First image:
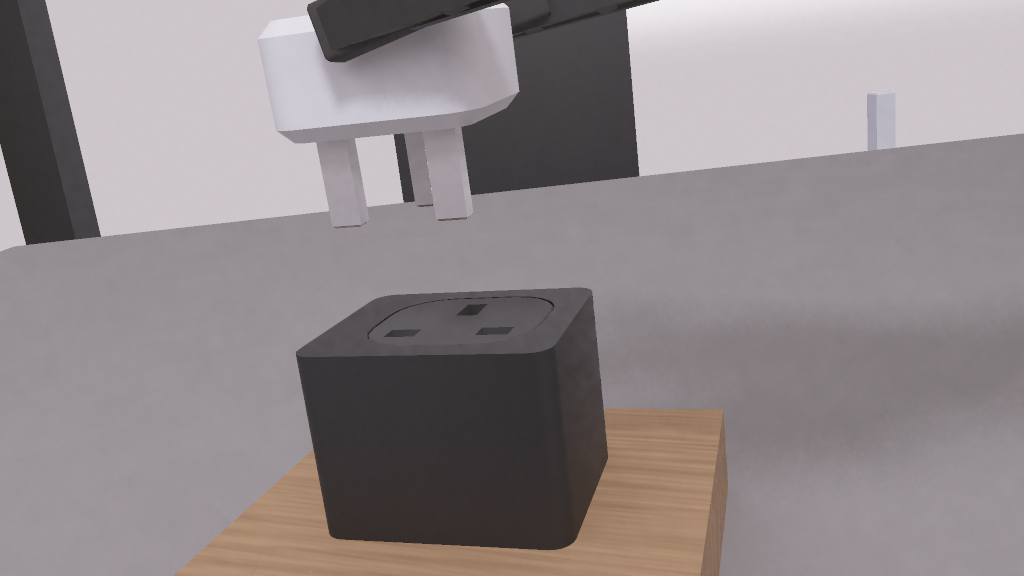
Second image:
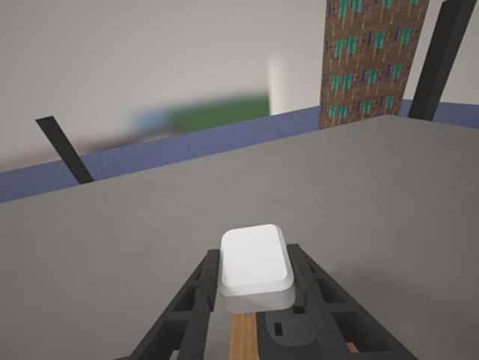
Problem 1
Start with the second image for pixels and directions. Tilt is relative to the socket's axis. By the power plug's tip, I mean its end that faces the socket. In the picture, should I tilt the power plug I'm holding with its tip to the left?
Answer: Yes
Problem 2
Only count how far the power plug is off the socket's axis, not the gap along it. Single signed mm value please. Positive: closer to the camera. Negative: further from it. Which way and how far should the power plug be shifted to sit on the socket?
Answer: -1.8
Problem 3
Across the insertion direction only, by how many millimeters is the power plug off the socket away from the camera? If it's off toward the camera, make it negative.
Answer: -1.8 mm
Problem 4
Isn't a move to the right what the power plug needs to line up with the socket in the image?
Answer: Yes
